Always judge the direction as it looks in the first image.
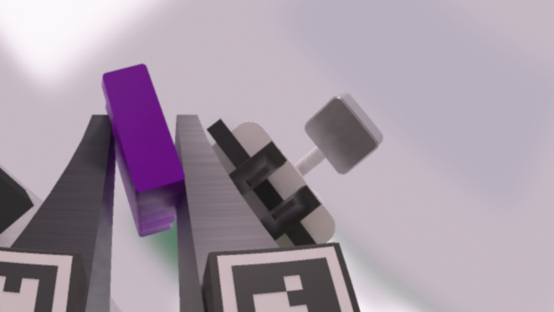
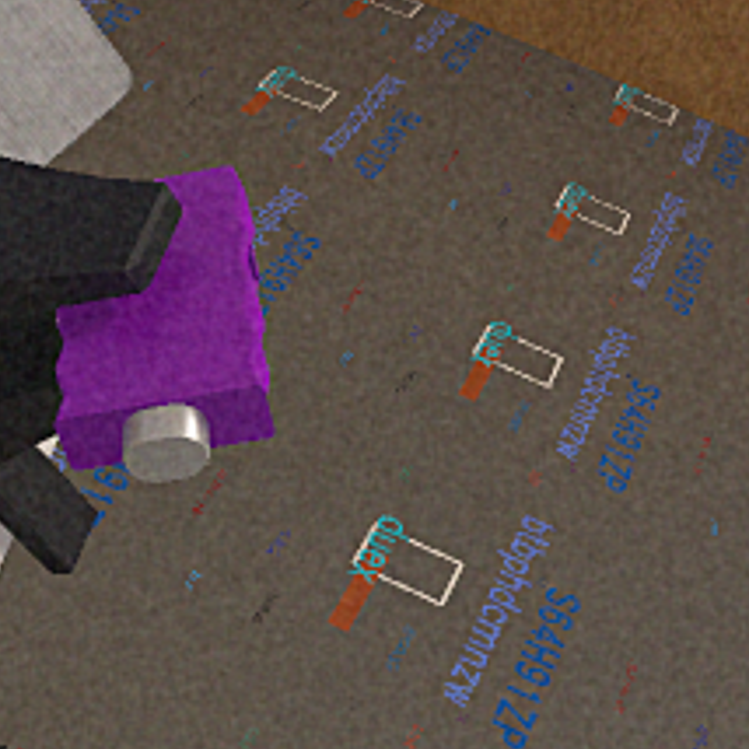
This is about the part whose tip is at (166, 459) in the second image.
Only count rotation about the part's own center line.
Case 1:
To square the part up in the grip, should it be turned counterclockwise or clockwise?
clockwise
